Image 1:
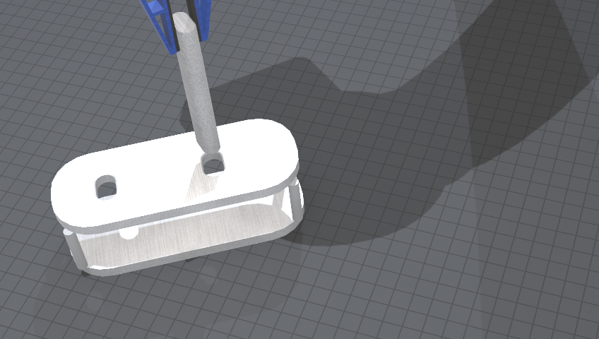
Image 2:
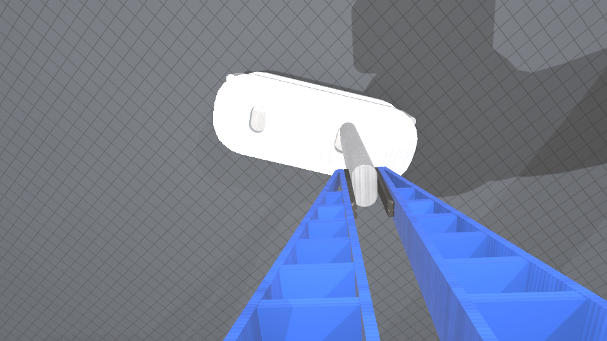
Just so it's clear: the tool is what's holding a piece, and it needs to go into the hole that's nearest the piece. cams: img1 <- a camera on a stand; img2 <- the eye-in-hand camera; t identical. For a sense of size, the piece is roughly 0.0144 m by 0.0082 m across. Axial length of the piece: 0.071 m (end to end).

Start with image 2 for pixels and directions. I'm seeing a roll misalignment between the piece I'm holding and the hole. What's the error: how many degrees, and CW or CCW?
18° CCW

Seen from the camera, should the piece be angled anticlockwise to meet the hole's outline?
No

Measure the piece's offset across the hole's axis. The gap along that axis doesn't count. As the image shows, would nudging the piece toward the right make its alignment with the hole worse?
Yes

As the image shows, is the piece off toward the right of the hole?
Yes

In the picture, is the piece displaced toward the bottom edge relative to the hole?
No

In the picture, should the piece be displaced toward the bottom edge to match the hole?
Yes
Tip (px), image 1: (208, 143)
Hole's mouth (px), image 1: (212, 163)
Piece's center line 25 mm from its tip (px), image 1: (200, 104)
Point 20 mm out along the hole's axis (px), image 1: (206, 133)
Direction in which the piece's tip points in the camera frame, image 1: [0.08, 0.67, 0.74]
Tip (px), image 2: (348, 135)
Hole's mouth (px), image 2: (344, 140)
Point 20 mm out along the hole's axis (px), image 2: (347, 149)
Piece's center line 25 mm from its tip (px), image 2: (352, 148)
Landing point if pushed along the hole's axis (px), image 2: (347, 132)
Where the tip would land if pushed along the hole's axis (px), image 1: (211, 156)
